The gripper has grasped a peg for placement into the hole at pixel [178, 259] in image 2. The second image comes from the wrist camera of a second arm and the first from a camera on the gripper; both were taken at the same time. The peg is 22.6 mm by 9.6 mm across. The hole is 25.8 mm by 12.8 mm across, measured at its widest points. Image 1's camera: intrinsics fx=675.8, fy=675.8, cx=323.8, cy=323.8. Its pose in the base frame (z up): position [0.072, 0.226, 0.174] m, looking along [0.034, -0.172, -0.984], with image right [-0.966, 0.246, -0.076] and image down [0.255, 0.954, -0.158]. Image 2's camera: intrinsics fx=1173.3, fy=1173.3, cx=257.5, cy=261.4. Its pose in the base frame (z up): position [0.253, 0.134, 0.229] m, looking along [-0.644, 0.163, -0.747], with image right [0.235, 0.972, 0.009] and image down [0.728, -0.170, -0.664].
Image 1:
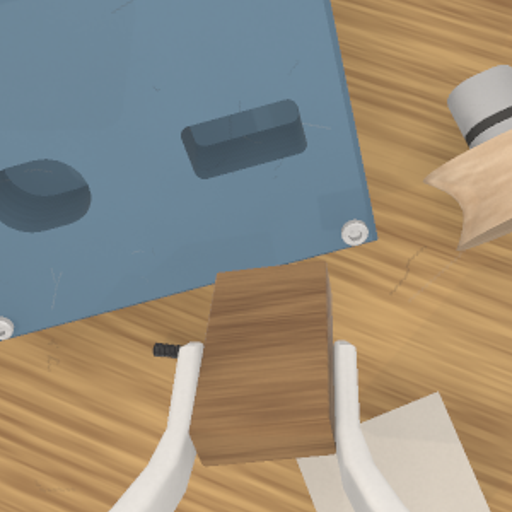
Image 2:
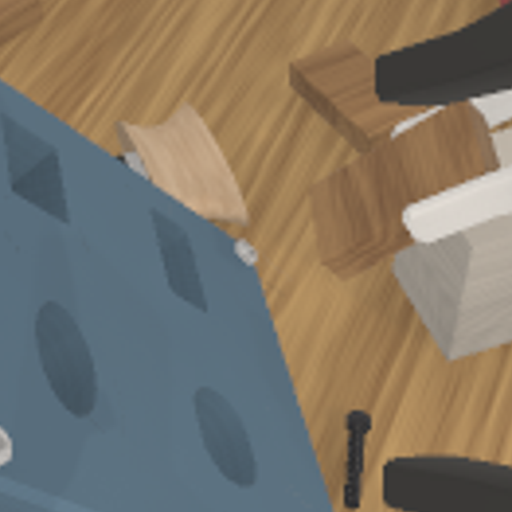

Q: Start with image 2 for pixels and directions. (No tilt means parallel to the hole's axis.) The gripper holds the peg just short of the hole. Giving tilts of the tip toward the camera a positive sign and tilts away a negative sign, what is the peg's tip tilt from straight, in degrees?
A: -5.5°

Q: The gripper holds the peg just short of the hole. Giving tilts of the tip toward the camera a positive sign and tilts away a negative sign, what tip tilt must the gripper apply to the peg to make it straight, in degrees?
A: +5.5°

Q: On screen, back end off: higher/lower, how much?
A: Lower, 5.6°

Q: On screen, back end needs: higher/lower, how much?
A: Higher, 5.6°

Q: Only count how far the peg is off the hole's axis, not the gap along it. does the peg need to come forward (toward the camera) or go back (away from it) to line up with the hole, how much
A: forward, 13 mm

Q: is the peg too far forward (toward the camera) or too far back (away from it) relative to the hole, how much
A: too far back, 13 mm

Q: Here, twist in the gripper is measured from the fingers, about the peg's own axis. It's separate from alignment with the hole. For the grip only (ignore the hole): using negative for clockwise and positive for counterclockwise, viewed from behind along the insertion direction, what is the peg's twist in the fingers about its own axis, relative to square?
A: 7.7°

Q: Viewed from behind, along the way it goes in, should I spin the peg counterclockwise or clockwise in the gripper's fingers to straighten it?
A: clockwise

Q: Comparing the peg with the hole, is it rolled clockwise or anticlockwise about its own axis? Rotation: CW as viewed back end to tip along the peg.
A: Clockwise

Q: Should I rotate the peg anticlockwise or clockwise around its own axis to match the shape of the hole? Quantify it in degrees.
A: 4.5° anticlockwise

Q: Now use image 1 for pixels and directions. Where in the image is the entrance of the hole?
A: [245, 140]

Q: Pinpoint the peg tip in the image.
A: [274, 284]

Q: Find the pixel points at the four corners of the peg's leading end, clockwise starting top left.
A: [215, 272], [325, 259], [332, 296], [226, 308]

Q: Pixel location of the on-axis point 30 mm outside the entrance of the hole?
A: [254, 211]

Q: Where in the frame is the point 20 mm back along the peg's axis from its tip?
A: [270, 352]

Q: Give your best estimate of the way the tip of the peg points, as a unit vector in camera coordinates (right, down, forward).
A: [-0.01, -0.67, 0.74]

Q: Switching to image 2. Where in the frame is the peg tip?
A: [326, 233]

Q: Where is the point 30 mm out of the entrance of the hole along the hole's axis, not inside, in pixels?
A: [284, 180]

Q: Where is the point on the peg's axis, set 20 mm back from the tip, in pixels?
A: [401, 190]

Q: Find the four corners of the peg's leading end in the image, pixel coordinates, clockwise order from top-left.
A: [308, 185], [332, 206], [345, 282], [319, 261]

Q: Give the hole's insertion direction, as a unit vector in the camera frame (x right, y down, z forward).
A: [-0.76, 0.55, 0.34]

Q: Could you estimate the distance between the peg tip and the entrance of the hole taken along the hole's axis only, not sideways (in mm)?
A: 27

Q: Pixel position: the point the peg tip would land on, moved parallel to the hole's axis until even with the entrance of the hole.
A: [235, 298]

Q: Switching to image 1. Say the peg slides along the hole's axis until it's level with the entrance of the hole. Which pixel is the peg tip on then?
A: [264, 217]

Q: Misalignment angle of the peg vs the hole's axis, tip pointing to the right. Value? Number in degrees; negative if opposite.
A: 7.8

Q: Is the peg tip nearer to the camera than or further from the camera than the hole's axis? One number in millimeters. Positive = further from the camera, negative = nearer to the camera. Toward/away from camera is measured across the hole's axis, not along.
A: 20

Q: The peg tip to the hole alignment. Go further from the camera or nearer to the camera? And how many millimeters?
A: 20 mm nearer
